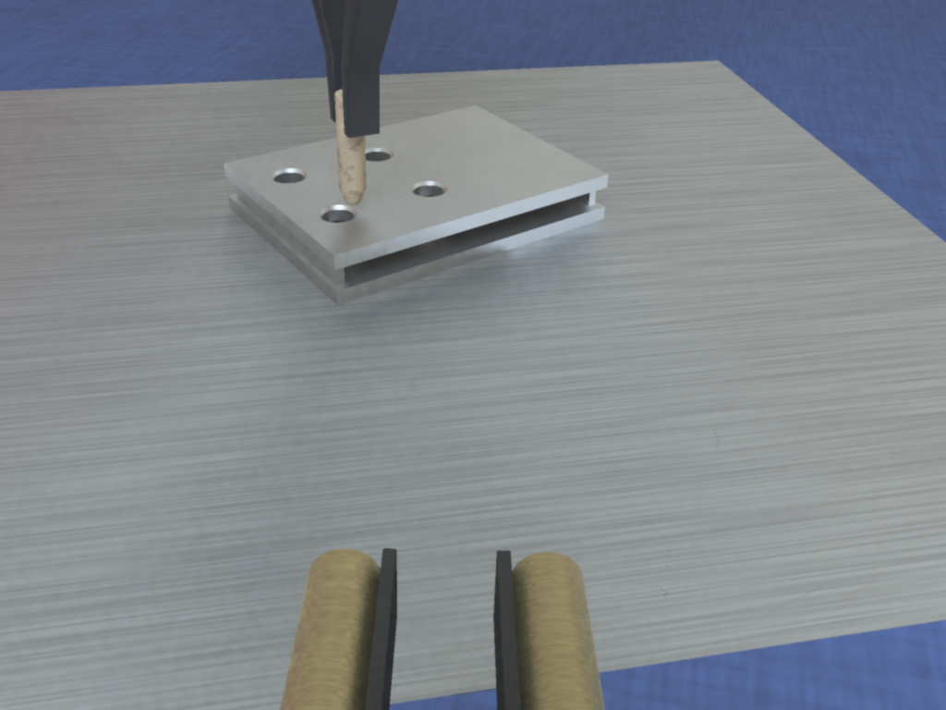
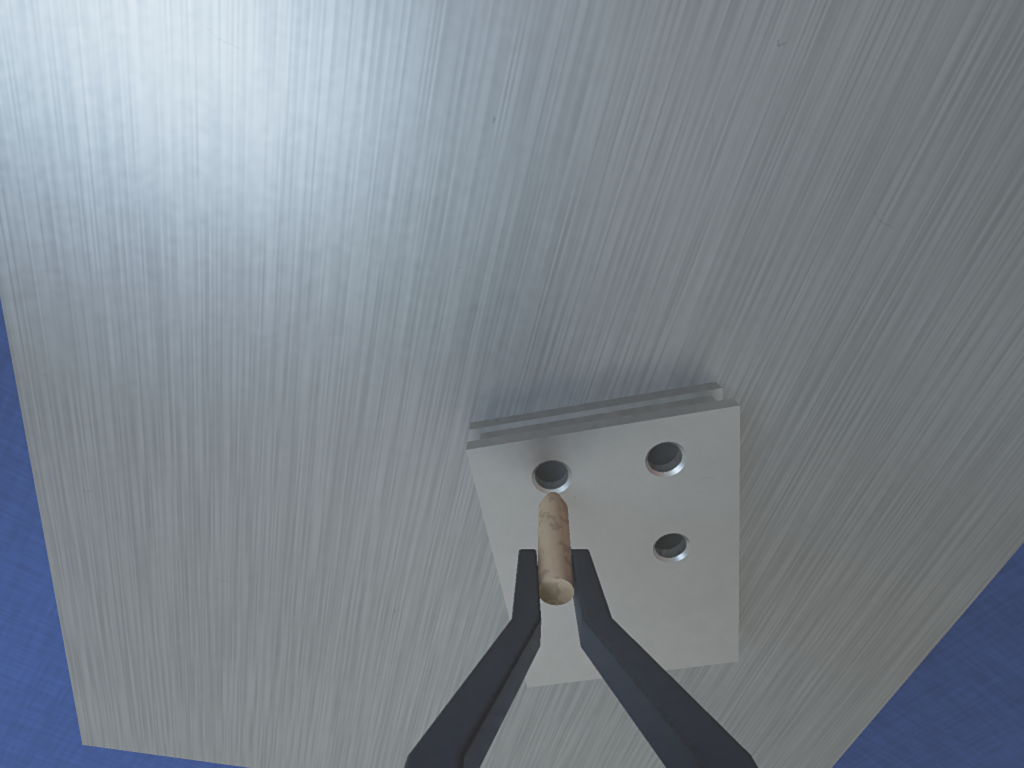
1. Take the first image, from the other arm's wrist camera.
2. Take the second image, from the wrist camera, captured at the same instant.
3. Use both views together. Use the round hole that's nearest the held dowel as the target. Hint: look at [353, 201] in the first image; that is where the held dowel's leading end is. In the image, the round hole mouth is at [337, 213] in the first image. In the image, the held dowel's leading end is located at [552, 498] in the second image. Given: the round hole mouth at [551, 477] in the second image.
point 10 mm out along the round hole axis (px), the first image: [336, 186]
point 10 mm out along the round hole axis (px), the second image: [554, 496]
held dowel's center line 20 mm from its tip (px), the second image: [554, 542]
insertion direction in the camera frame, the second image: [0.00, -0.40, 0.92]
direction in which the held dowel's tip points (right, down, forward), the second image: [0.07, -0.39, 0.92]
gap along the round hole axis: 3.5 mm
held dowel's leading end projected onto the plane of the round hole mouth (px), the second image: [551, 491]
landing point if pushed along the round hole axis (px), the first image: [353, 210]
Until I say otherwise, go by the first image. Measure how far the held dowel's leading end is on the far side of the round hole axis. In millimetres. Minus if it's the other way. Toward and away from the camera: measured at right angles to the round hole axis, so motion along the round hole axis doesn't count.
1.8
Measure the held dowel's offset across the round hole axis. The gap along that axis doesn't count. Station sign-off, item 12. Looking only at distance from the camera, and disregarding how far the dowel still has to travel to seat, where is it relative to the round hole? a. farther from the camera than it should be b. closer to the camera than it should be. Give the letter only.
a
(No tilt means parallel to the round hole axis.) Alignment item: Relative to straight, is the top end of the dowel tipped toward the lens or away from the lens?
The top end is tipped 4° toward the lens.
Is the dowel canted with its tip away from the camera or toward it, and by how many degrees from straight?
Tip away from the camera, 4°
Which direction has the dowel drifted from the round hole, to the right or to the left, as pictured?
It has drifted to the right.
